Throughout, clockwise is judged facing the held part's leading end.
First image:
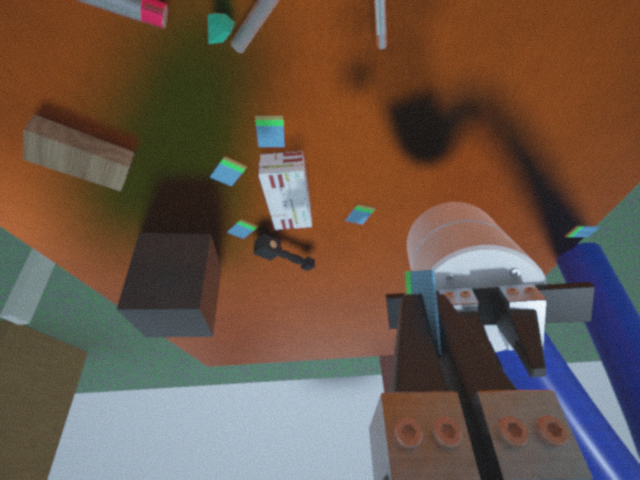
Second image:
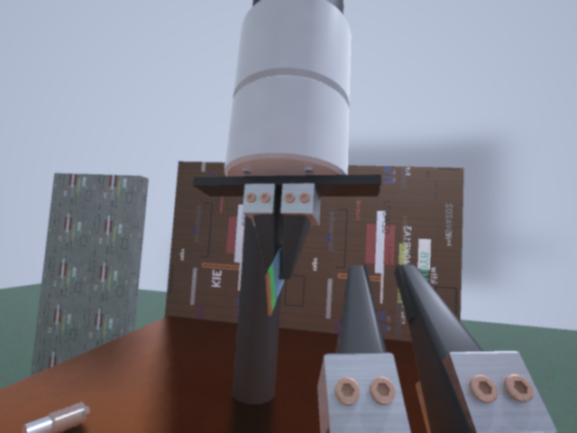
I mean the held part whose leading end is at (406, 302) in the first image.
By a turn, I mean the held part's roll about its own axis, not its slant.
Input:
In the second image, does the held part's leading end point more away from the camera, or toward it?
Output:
toward
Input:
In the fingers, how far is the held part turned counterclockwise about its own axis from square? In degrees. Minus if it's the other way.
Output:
-2
